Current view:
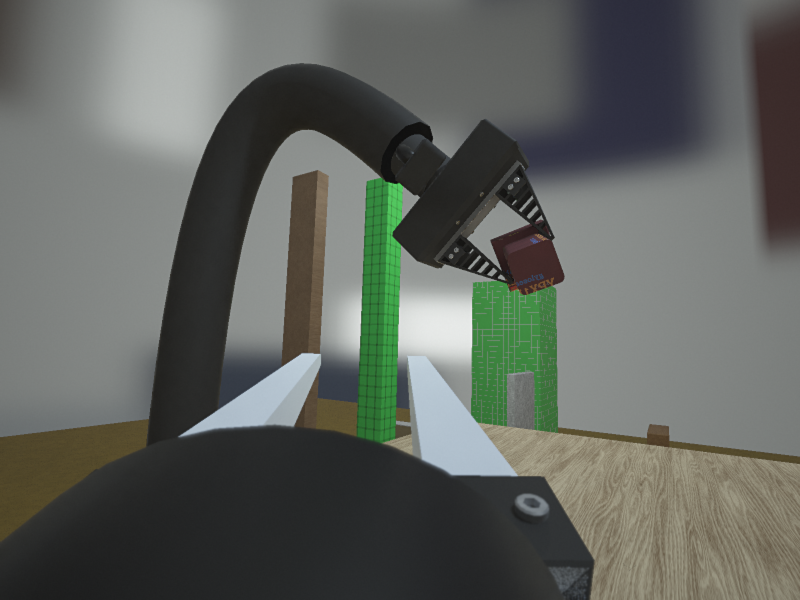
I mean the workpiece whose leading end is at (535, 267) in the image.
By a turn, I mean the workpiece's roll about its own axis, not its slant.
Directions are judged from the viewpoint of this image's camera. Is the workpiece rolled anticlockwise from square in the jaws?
No
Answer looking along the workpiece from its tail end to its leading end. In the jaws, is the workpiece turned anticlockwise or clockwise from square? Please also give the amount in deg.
28° anticlockwise
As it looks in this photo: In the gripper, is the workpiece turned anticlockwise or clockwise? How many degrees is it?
28° clockwise
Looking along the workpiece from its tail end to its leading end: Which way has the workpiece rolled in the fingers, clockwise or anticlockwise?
Anticlockwise
